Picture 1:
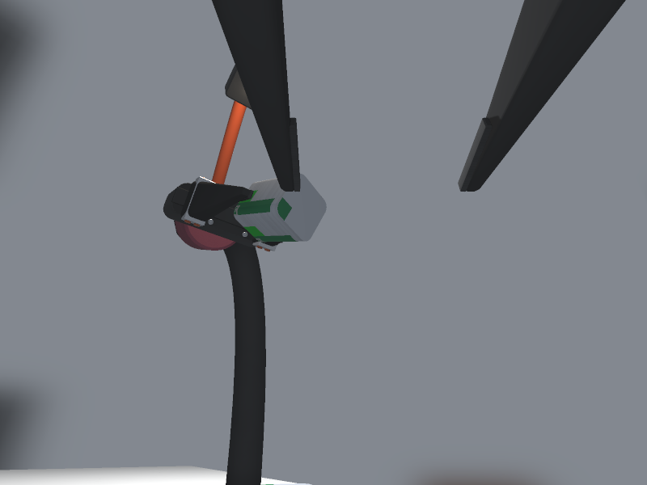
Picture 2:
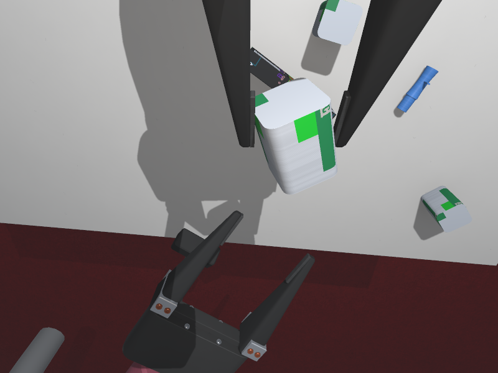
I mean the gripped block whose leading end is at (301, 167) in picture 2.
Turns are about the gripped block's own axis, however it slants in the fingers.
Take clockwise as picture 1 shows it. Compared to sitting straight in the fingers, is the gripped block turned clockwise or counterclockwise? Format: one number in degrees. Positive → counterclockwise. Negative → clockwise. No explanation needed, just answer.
-18.1

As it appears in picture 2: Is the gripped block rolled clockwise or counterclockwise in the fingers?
counterclockwise

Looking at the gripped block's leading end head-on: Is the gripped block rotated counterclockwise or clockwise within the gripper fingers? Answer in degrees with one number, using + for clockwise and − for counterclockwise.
18.1
